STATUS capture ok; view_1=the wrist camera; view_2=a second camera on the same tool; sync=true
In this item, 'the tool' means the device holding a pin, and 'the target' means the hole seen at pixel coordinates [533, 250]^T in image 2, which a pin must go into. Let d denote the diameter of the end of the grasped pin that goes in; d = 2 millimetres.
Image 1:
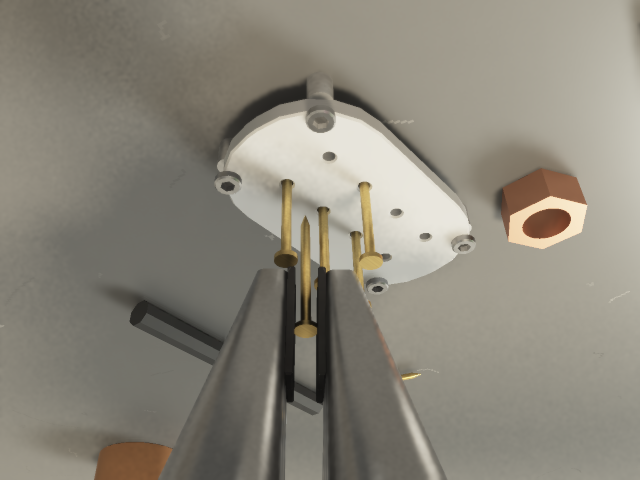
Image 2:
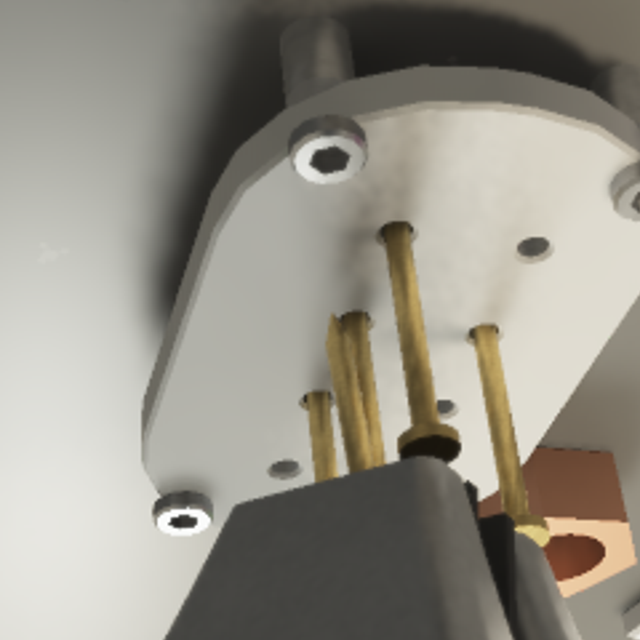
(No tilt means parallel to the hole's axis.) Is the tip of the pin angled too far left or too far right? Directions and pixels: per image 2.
Too far left
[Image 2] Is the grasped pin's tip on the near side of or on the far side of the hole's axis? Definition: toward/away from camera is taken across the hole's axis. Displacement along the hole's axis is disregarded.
far side
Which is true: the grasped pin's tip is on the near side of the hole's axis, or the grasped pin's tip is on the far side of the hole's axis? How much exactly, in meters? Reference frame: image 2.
0.0020 m to the far side
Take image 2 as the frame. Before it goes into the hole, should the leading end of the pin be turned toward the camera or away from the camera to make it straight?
toward
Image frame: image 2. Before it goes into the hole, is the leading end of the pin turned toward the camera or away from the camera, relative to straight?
away
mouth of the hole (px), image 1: (328, 157)
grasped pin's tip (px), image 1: (305, 215)
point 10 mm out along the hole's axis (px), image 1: (330, 196)
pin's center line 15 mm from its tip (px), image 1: (305, 272)
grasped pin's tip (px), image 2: (332, 314)
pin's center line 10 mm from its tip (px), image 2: (352, 420)
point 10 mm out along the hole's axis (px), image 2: (556, 357)
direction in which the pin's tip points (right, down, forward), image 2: [-0.18, -0.80, 0.57]
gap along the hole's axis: 0.0013 m
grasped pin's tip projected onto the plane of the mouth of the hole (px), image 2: (330, 300)
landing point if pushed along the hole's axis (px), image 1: (305, 211)
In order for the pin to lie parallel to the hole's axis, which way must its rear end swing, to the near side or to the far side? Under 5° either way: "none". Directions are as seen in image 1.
none
